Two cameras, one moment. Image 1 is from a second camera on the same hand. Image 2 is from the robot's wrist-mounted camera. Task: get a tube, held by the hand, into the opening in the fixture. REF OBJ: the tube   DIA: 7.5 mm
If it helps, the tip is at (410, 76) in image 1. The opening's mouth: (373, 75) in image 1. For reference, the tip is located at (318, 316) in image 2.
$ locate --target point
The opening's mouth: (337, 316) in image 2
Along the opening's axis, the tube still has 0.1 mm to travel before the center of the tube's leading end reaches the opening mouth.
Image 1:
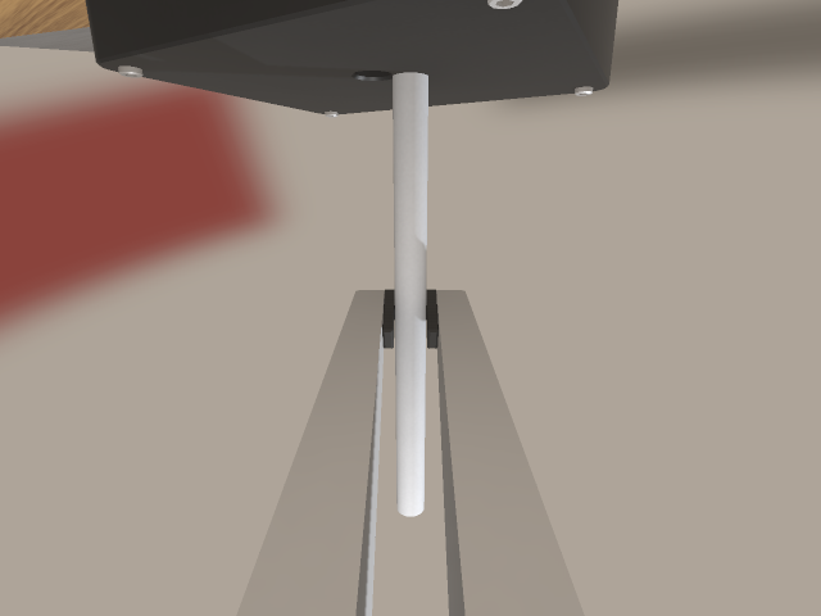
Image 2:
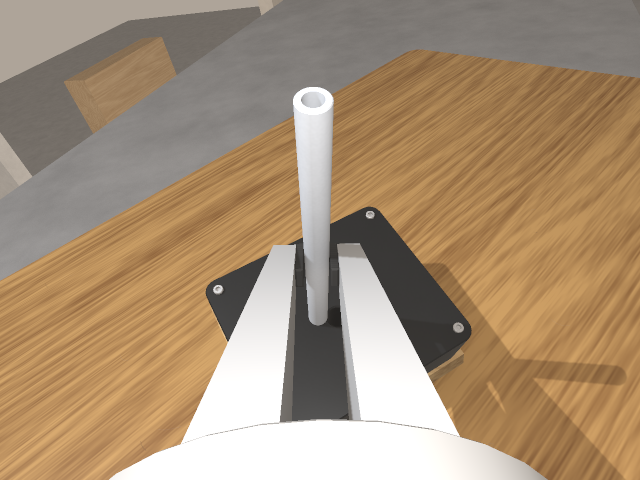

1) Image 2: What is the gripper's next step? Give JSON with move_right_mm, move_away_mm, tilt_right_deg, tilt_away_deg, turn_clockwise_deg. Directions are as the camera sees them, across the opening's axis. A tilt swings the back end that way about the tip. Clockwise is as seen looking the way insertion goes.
{"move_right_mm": 7.8, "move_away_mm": 0.4, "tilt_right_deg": 0, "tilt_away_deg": 0, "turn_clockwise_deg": 0}
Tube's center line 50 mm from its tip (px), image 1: (410, 307)
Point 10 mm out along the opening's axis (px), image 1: (374, 127)
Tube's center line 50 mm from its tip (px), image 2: (316, 253)
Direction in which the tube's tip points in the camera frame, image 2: [0.00, 0.53, 0.85]
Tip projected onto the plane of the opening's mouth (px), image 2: (318, 316)
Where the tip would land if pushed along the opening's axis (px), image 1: (410, 76)
